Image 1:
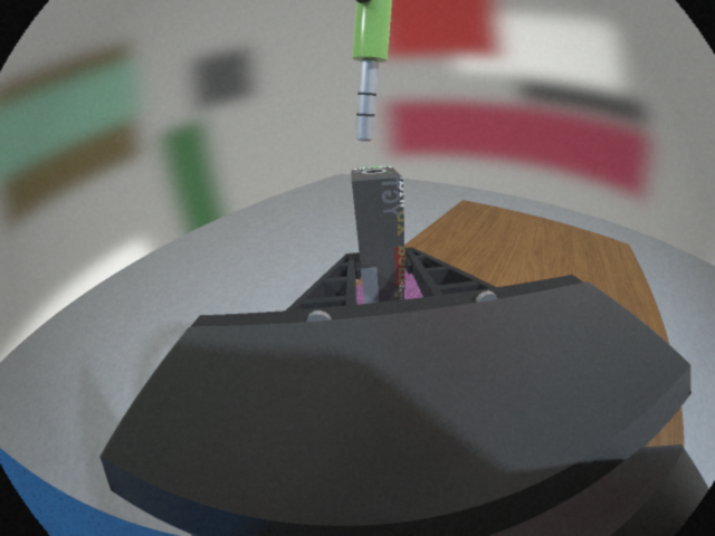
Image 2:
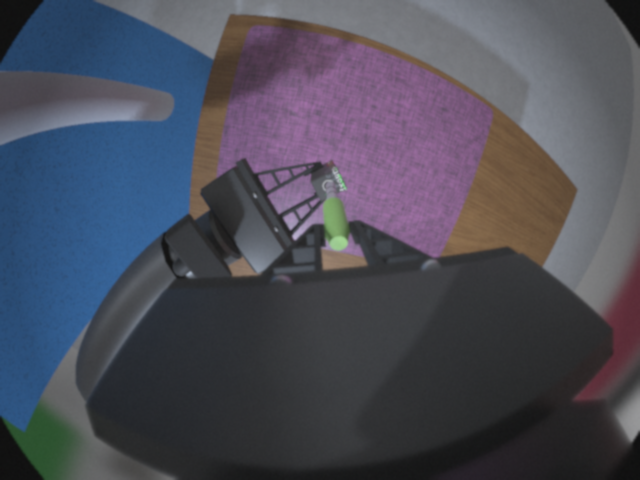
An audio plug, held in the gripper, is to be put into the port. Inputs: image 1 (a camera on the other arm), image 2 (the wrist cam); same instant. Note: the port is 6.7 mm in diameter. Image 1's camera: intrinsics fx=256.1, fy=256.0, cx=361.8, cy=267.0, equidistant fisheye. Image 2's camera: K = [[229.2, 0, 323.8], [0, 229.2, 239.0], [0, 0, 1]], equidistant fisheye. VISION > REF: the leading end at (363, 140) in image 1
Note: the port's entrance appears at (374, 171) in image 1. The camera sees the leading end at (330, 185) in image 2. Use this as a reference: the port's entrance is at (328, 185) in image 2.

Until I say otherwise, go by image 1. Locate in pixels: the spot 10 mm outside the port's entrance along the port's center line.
(371, 144)
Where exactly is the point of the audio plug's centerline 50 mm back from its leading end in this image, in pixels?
(373, 9)
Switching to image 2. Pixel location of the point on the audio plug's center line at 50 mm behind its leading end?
(336, 227)
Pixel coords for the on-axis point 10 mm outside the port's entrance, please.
(329, 189)
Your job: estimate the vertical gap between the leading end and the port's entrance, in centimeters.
1.15 cm
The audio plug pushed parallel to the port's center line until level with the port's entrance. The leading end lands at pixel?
(329, 181)
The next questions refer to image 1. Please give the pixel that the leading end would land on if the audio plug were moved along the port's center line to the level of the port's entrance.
(366, 171)
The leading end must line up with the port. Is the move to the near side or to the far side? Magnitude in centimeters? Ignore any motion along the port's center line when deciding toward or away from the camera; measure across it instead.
near side, 0.15 cm
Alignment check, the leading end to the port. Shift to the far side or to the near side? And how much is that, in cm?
near side, 0.15 cm
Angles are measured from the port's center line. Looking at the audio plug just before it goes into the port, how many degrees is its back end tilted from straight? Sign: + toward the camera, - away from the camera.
+4°
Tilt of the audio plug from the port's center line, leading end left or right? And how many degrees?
left, 9°
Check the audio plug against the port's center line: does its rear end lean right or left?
right
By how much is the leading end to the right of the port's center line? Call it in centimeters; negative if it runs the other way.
-0.27
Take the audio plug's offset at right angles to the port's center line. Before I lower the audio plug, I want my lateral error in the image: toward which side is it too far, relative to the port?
The left.
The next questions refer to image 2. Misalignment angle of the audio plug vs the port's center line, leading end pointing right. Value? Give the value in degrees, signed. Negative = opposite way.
0
